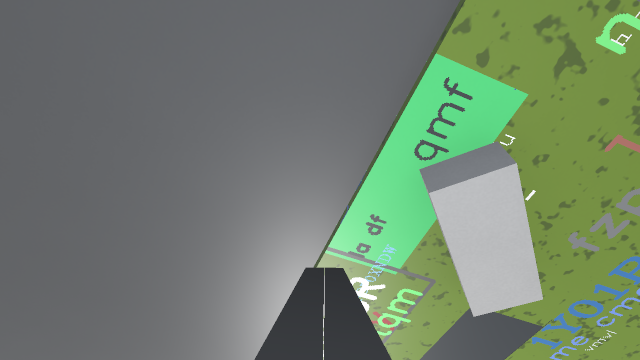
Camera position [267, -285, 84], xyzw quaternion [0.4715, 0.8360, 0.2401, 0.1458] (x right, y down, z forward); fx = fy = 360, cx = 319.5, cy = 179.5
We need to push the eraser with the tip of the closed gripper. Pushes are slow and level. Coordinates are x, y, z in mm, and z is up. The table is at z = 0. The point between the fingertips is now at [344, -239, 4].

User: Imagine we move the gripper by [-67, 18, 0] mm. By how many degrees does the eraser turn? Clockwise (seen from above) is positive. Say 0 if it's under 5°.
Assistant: 52

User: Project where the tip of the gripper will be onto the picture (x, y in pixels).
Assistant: [529, 147]

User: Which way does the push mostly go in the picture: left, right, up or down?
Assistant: right
